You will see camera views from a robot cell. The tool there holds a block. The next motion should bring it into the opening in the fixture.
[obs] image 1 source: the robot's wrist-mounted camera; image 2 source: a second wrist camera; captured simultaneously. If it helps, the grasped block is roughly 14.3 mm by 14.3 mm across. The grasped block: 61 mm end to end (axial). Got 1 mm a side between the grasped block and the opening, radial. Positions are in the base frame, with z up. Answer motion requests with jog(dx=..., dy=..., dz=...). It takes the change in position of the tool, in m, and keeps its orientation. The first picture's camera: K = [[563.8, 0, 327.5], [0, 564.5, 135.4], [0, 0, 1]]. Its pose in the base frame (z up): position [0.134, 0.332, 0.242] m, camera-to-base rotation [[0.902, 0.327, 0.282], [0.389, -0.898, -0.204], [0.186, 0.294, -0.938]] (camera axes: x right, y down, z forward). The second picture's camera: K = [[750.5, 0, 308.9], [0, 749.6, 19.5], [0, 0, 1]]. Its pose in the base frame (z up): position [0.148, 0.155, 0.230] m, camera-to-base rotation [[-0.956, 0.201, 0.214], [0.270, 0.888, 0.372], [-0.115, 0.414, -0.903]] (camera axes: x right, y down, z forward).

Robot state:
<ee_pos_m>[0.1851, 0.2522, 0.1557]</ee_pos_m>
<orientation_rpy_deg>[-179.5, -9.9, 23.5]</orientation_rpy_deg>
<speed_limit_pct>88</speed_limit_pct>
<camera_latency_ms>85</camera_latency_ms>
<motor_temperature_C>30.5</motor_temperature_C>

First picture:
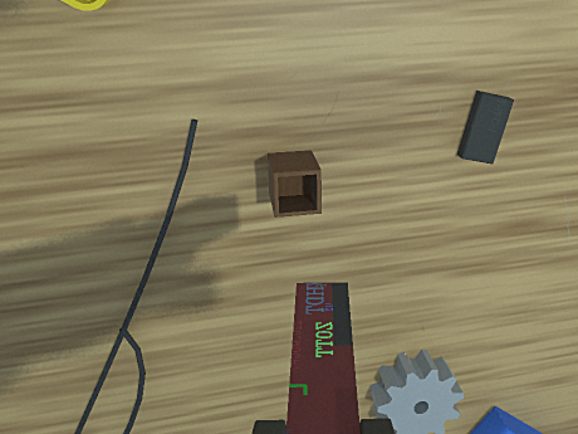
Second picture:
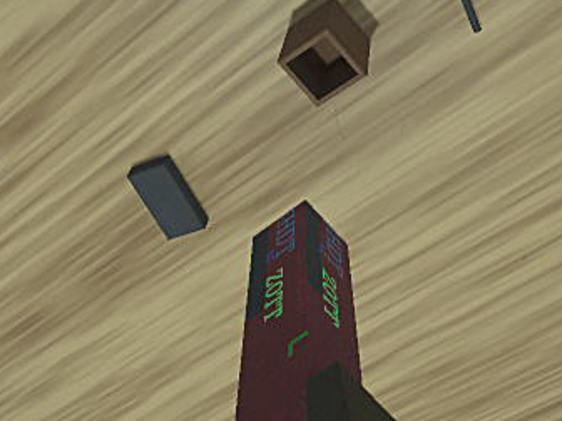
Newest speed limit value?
88%

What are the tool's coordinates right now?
[0.1851, 0.2522, 0.1557]

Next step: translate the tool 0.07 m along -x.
jog(dx=-0.0700, dy=0.0000, dz=0.0000)
